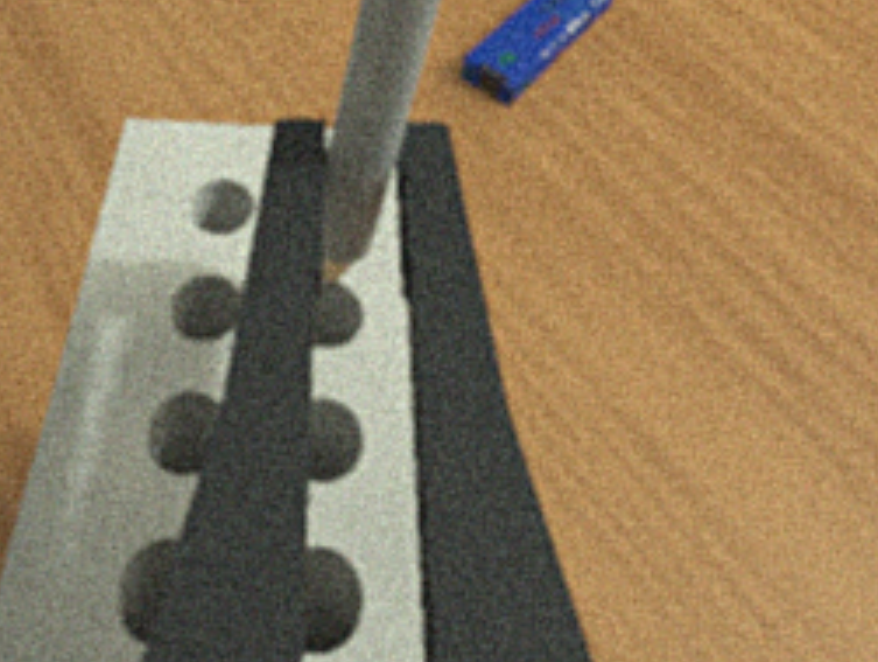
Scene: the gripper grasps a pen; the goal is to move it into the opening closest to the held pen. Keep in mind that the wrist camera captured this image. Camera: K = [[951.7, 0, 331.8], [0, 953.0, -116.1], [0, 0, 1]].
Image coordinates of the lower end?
(329, 286)
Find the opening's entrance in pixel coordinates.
(327, 313)
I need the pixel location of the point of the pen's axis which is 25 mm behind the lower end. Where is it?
(356, 177)
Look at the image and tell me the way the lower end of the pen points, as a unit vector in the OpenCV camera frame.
[-0.15, 0.82, 0.55]
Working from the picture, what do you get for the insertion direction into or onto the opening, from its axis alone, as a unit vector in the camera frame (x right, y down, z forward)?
[-0.04, 0.83, 0.55]
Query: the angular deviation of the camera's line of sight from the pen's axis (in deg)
34
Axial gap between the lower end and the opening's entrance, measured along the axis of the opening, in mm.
6.0 mm
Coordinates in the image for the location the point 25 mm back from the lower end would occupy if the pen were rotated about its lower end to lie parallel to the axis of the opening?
(336, 176)
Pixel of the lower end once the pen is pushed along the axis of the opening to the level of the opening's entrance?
(327, 310)
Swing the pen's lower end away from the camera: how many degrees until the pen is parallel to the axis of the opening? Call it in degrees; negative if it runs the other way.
0
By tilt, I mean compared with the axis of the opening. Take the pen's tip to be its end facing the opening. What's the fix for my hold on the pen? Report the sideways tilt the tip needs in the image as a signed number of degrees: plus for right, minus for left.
6°
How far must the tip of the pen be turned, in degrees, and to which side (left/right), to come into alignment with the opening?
6 degrees, right
